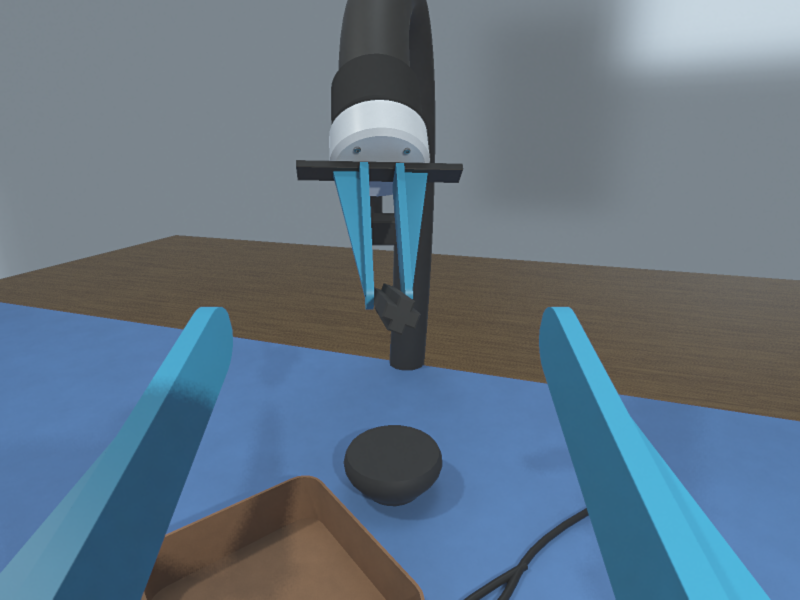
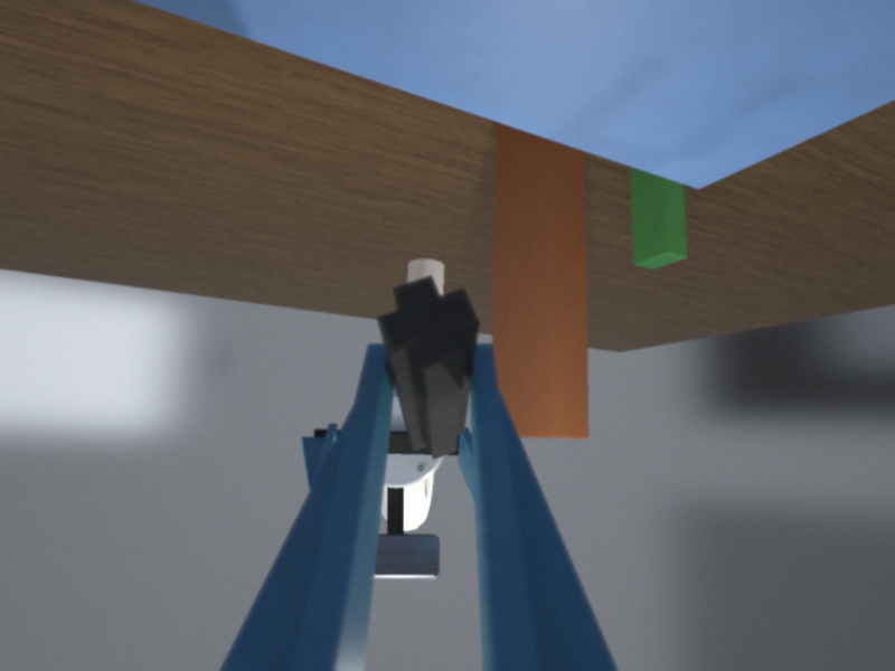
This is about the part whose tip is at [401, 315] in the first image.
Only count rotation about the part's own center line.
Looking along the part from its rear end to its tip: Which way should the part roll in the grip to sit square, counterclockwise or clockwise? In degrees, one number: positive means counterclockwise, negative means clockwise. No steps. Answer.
-21.1
